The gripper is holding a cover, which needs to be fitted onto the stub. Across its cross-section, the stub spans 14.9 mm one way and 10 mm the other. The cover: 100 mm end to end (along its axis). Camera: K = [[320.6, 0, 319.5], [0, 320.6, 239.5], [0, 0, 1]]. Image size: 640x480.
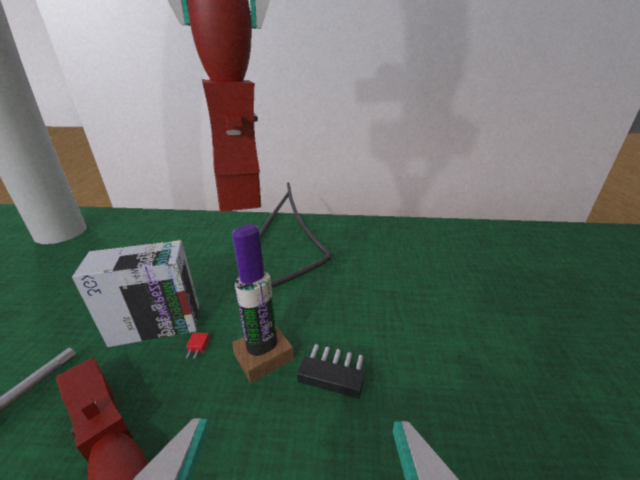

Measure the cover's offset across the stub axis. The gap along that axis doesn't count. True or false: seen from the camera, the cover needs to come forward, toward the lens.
True

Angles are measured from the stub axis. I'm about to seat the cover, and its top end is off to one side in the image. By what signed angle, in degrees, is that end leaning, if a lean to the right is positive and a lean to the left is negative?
2°

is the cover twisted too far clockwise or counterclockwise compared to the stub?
clockwise

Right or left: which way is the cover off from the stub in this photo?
It's off to the left.

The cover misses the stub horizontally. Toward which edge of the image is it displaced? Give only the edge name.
left

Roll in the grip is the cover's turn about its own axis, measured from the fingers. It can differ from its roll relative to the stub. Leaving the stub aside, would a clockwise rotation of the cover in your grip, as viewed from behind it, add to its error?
No

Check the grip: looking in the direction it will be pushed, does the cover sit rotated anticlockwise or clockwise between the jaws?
It sits rotated anticlockwise between the jaws.
